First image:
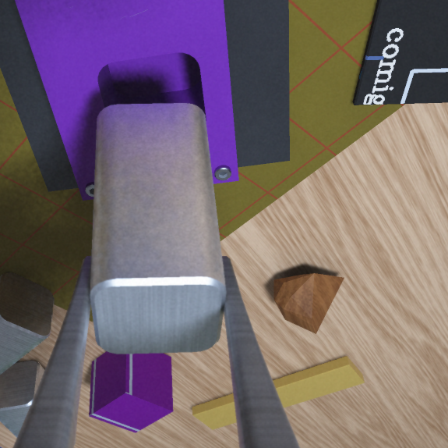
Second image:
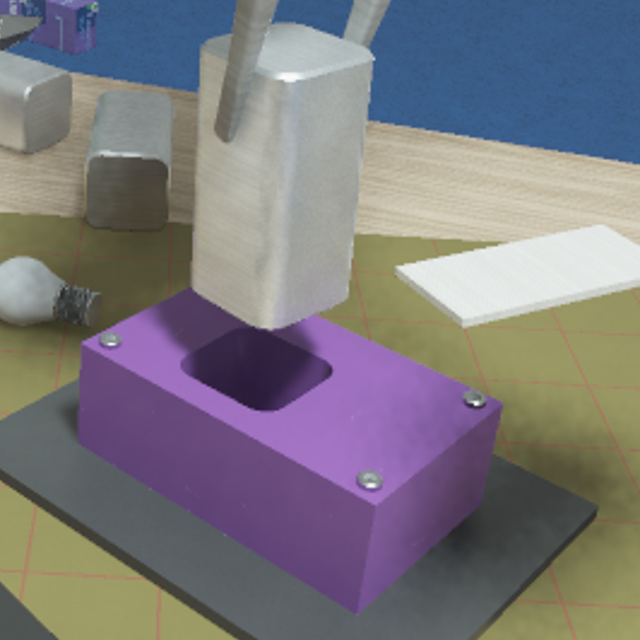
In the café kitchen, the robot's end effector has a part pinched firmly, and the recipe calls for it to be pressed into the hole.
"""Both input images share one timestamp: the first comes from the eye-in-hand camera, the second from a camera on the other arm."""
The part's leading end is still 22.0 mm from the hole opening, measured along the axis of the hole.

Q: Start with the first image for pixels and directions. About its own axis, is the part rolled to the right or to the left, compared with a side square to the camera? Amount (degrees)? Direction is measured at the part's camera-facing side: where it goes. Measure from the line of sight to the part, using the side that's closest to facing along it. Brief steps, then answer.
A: Across its tip, its midline runs from (102, 144) to (200, 143)
Square to the camera, that would run from (102, 145) to (200, 142)
So it's rolled about 1° to the right
Answer: 1° right

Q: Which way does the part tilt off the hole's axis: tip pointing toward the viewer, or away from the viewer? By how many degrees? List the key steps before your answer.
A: Tip at (151, 144)
50 mm back along its center line: (156, 275)
If it were straight, that would be at (153, 271)
The difference has a component of 3.8 px away from the viewer
At about 2.51 px/mm, that's 3.8 / 2.51 = 1.5 mm
Its rear end leans asin(1.5 / 50) = 2° that way, so its tip points toward the viewer
Answer: 2° toward

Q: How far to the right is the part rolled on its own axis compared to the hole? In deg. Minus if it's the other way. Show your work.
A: Across its tip, its midline runs from (102, 144) to (200, 143)
Matched to the hole, that would run from (103, 150) to (199, 137)
So it's rolled about 9° to the right
Answer: 9
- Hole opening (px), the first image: (153, 101)
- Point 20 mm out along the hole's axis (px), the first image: (154, 140)
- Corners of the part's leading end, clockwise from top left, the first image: (99, 105), (202, 103), (197, 178), (105, 180)
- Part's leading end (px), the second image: (268, 293)
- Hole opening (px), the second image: (256, 367)
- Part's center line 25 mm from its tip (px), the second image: (275, 202)
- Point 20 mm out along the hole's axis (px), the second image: (264, 300)
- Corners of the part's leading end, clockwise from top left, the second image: (186, 287), (271, 255), (351, 299), (266, 335)
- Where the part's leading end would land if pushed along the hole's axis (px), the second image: (260, 366)
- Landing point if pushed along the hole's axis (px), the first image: (150, 99)
